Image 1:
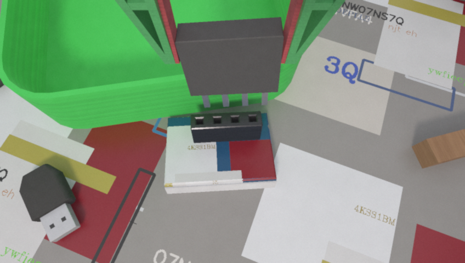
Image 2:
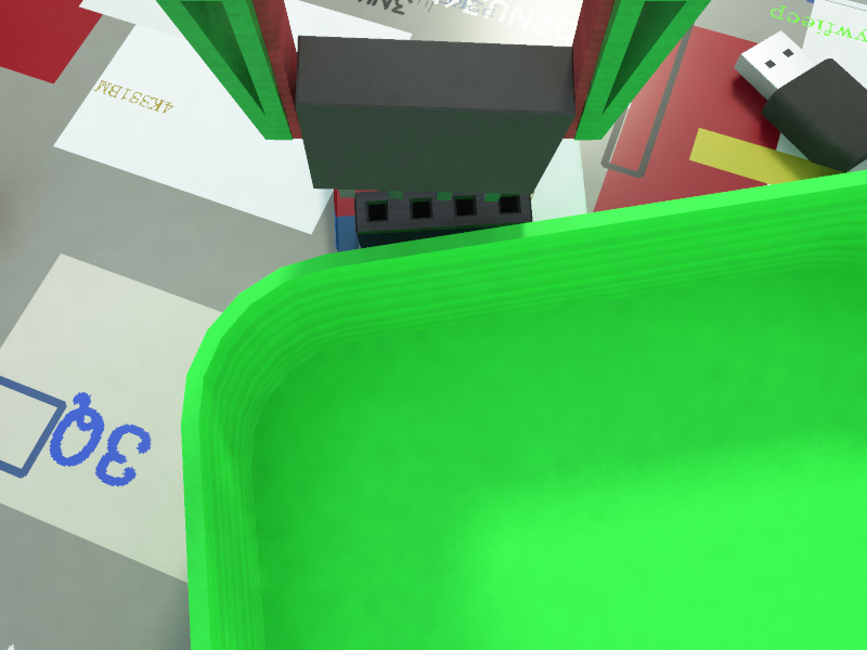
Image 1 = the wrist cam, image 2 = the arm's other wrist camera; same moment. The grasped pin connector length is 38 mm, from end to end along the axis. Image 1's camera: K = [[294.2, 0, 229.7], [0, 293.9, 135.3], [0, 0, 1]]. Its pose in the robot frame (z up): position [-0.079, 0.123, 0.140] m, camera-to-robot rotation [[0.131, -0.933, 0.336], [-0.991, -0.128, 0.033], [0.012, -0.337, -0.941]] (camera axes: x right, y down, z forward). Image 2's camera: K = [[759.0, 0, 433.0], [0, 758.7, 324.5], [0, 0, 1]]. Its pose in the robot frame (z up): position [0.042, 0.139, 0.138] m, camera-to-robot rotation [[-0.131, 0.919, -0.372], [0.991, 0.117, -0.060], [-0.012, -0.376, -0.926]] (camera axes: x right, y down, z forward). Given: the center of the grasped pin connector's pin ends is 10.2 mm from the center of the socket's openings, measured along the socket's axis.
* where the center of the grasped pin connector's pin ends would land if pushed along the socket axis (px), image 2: (420, 213)

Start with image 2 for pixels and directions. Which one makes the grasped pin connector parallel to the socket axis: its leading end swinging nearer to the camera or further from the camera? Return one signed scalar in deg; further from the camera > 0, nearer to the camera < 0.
0
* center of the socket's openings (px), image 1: (226, 119)
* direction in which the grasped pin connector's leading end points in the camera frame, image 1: [0.07, 0.51, 0.86]
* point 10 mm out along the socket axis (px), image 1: (226, 106)
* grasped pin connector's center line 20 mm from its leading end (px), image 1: (232, 70)

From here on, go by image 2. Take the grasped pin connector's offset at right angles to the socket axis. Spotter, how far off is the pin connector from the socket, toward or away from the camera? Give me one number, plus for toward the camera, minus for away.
+1.1 mm
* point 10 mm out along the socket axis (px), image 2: (443, 186)
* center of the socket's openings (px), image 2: (443, 207)
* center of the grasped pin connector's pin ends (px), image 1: (235, 103)
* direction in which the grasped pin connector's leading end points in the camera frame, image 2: [-0.07, 0.19, 0.98]

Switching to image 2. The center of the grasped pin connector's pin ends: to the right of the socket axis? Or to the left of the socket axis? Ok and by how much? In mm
4.1 mm left

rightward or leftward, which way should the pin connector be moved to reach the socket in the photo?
rightward
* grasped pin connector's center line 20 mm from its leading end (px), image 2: (427, 141)
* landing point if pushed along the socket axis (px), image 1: (235, 117)

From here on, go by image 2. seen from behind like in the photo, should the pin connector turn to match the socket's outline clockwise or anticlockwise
anticlockwise

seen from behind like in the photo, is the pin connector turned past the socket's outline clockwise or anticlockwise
clockwise
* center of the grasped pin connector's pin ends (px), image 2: (419, 192)
